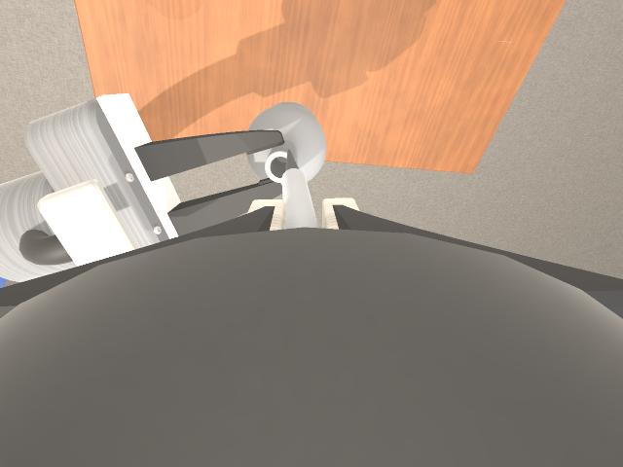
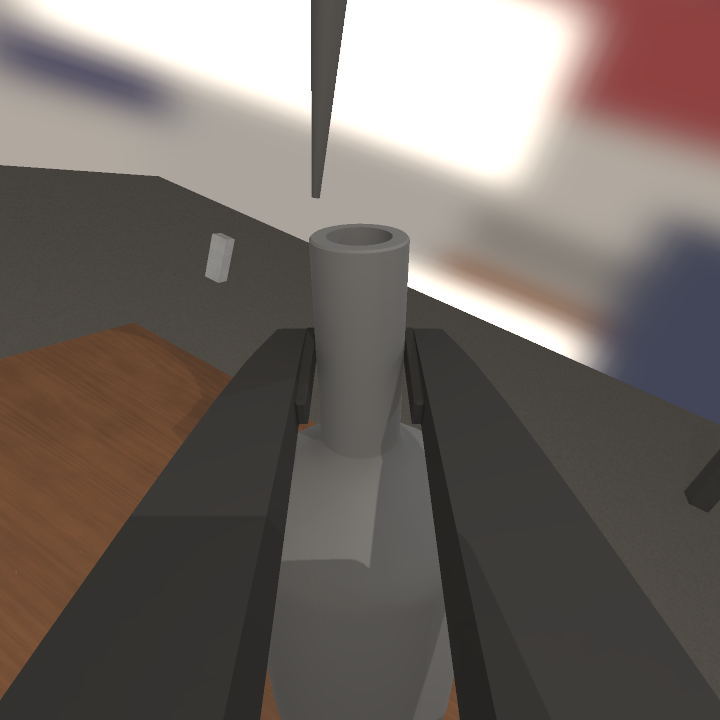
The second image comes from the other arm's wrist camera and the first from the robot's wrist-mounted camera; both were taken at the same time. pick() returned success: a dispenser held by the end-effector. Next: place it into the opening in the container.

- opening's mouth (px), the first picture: (280, 167)
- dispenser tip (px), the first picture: (289, 150)
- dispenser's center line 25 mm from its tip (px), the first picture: (291, 166)
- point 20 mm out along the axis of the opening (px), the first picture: (278, 176)
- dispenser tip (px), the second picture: (315, 197)
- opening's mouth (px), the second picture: (359, 235)
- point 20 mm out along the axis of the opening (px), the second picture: (358, 100)
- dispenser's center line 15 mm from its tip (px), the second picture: (322, 101)
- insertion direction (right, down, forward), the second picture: [0.01, 0.86, 0.51]
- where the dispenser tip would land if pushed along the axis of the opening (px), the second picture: (317, 225)
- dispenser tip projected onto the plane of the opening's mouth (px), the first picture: (289, 149)

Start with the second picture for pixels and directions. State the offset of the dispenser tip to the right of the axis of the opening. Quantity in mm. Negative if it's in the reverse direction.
-7.4

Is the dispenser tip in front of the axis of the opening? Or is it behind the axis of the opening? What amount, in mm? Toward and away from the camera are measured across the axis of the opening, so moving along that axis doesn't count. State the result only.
7.7 mm behind

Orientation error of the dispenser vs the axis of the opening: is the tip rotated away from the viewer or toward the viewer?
toward

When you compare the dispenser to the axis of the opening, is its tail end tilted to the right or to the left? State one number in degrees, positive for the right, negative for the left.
7

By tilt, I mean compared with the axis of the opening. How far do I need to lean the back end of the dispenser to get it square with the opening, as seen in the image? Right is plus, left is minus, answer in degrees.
-7°

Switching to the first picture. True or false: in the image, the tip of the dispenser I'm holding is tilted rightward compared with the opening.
False

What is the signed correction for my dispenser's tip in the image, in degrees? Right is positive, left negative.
4°
